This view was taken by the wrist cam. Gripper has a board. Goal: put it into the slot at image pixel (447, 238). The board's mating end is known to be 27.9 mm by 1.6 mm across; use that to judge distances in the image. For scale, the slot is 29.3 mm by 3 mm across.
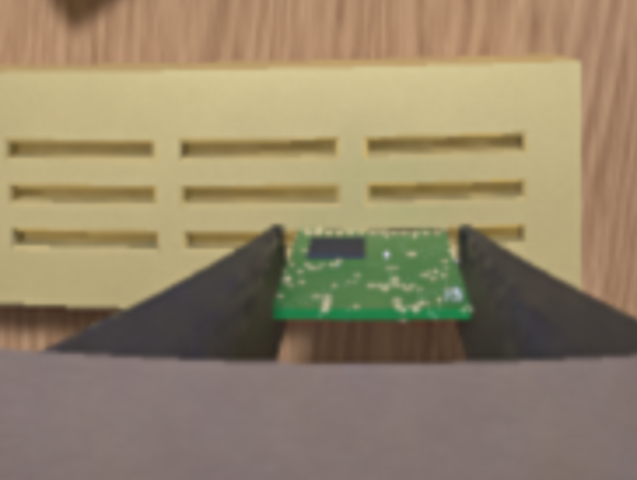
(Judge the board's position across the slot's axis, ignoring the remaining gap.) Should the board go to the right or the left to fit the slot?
It should go to the right.
